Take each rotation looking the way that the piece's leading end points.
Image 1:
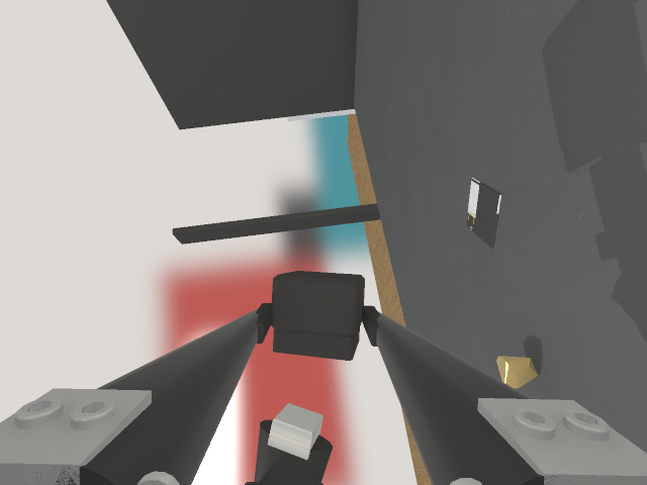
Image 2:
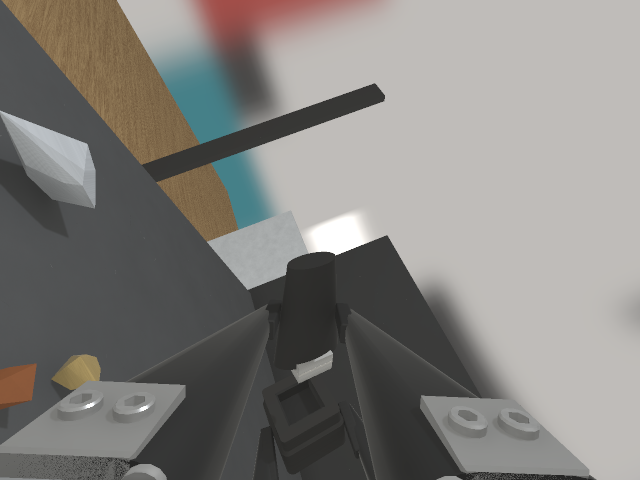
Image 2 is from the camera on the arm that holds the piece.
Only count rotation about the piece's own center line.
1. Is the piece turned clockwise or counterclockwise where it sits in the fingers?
Counterclockwise
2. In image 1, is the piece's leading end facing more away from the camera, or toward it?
Toward
